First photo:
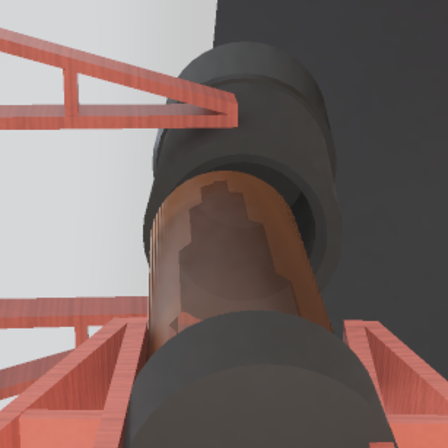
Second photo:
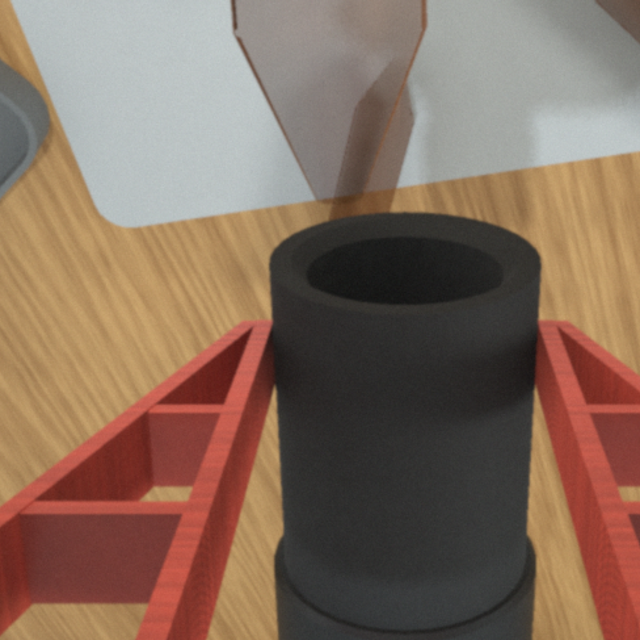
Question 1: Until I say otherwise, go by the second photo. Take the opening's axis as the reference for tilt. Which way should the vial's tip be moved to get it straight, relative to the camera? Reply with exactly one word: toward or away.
away
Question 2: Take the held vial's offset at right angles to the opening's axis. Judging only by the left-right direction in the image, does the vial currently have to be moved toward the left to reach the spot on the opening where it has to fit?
No
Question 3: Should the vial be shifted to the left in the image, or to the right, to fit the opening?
It should be shifted to the right.
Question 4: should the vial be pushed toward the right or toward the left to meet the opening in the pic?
toward the right
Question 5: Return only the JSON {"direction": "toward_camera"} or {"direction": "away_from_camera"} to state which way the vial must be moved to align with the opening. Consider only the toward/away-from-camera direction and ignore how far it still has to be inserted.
{"direction": "away_from_camera"}
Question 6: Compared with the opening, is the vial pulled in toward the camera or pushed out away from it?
Pulled in
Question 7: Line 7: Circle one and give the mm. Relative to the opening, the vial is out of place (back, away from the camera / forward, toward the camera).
Forward, toward the camera, 3 mm
